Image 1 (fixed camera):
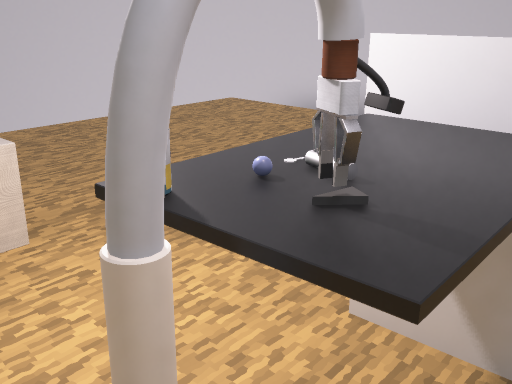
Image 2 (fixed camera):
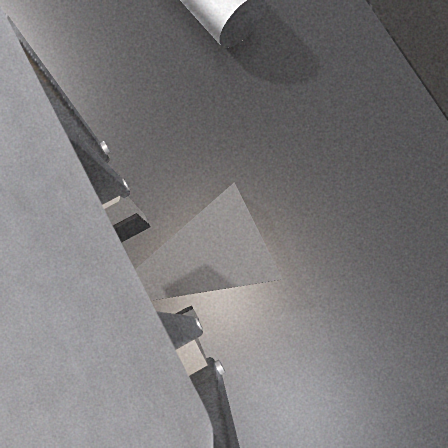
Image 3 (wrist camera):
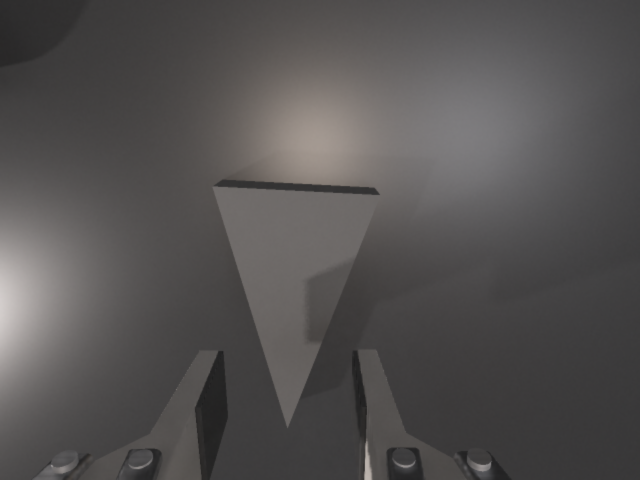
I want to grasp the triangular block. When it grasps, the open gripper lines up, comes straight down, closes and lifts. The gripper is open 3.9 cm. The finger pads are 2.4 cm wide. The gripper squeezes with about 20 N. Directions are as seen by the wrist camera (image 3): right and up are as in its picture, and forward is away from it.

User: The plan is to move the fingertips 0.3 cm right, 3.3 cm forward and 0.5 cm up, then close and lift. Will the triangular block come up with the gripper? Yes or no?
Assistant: Yes

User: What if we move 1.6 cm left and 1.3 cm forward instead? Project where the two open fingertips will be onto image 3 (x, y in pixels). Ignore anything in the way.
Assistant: (187, 371) and (301, 370)

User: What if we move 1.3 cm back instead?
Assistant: (215, 400) and (354, 399)

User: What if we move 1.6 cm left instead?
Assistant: (175, 384) and (300, 383)

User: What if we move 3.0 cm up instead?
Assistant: (226, 287) and (351, 287)
